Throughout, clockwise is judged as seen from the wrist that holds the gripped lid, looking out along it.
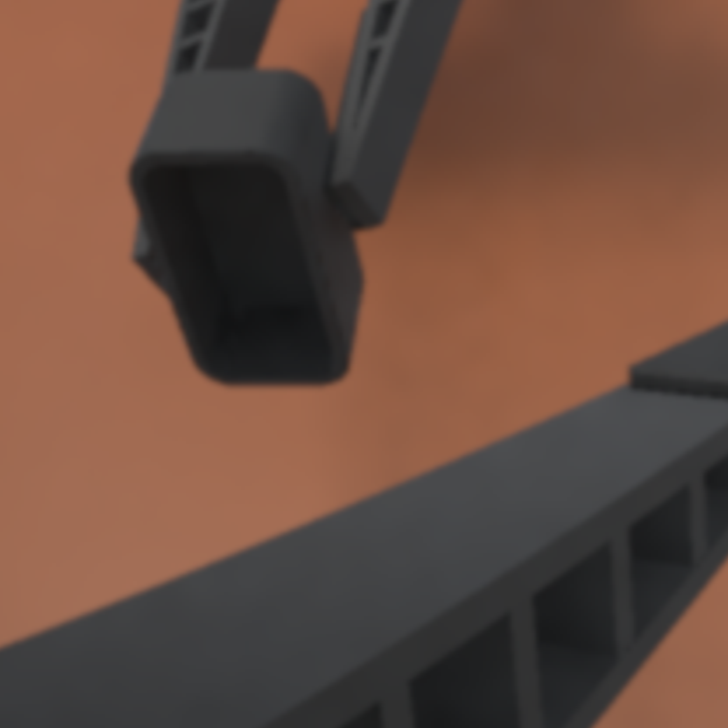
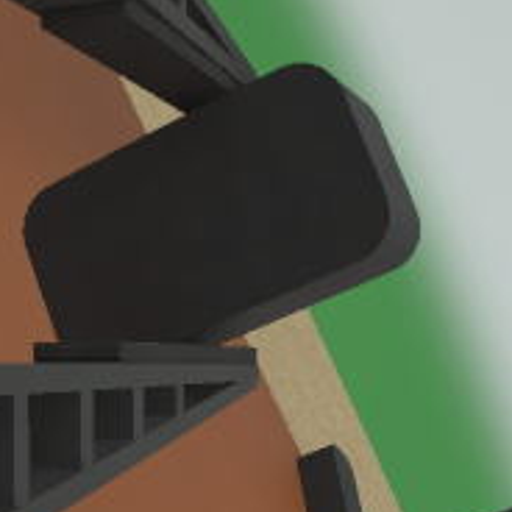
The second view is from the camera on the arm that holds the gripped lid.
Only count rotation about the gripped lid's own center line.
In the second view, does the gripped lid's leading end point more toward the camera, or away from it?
Away
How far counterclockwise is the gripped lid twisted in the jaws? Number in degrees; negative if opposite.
21
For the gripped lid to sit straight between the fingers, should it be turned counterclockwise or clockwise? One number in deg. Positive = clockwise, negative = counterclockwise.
21
